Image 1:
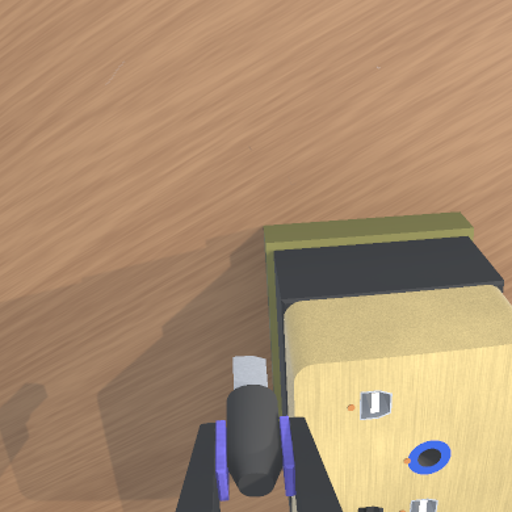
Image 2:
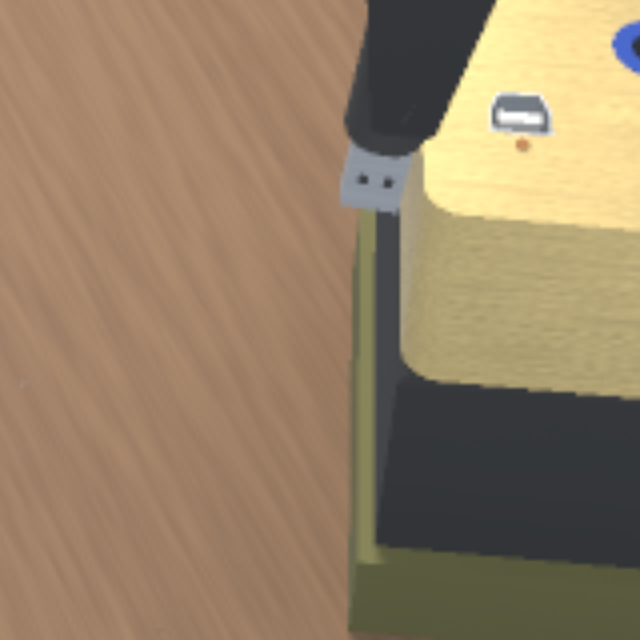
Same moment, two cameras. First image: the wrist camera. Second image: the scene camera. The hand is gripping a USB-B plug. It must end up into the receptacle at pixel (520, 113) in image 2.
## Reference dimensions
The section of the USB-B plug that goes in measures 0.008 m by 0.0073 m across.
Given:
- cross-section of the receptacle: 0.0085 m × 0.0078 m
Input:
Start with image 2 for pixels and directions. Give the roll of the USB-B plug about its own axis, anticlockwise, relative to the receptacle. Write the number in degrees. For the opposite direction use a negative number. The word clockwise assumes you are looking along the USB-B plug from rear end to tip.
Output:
0

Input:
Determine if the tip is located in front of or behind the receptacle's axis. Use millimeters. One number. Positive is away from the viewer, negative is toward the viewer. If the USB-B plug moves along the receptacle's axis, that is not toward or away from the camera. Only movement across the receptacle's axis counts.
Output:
-35.2

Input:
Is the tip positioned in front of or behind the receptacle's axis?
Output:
in front

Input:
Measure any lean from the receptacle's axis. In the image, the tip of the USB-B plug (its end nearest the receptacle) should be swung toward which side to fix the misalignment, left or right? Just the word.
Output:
right
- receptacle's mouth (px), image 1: (375, 404)
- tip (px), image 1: (250, 368)
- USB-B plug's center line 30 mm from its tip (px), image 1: (254, 462)
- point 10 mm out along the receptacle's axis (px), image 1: (383, 427)
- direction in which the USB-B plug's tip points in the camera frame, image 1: [-0.03, -0.45, 0.89]
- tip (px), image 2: (368, 191)
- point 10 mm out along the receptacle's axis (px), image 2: (528, 64)
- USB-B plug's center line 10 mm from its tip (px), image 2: (381, 139)
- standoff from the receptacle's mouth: 14.0 mm
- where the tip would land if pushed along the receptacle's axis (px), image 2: (359, 262)
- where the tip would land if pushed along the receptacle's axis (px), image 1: (248, 338)

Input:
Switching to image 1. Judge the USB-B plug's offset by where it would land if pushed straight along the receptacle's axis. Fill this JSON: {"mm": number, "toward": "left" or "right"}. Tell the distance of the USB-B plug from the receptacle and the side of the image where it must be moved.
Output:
{"mm": 28.6, "toward": "right"}

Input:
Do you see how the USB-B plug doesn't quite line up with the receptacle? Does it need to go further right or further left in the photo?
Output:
It needs to go further right.

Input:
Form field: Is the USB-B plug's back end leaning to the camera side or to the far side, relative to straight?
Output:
The back end leans 5° to the far side.

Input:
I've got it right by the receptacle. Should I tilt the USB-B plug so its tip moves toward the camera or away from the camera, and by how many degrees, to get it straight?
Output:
Tip away from the camera, 5°
